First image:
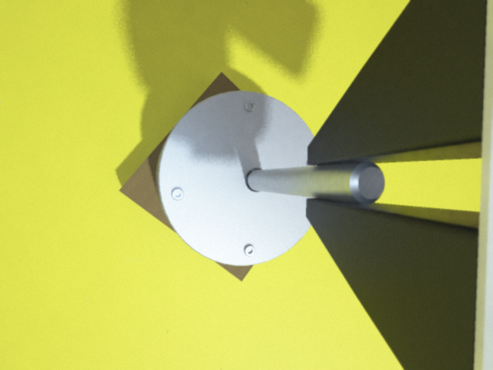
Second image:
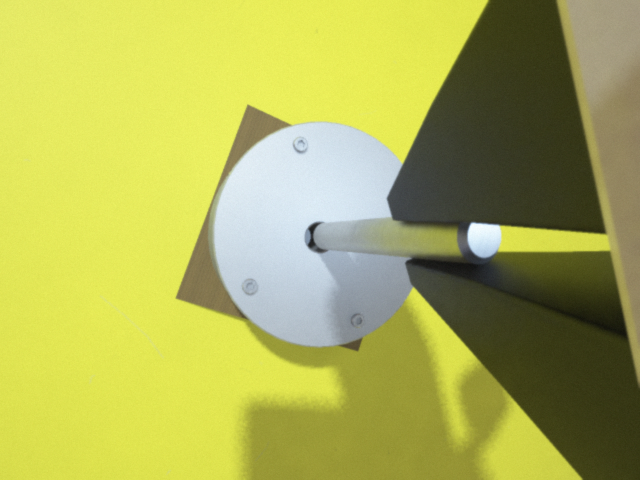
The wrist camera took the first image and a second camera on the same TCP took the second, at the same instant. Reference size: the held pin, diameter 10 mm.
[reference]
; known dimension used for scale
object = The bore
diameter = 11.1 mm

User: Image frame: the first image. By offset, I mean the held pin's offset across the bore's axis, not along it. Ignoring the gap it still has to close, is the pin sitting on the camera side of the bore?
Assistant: Yes
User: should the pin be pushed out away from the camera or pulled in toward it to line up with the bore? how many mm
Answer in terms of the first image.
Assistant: pushed out away from the camera, 1 mm
